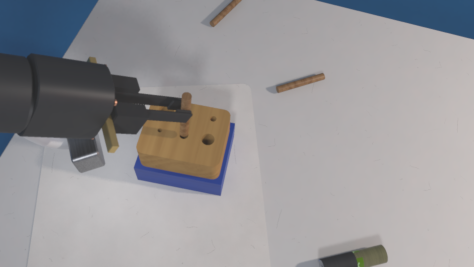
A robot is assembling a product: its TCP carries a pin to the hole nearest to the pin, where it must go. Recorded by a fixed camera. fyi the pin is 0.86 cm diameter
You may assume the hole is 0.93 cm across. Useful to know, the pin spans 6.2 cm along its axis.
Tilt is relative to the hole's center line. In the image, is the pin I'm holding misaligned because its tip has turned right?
No

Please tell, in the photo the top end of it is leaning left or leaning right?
right

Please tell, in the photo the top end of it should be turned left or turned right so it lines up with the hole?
left
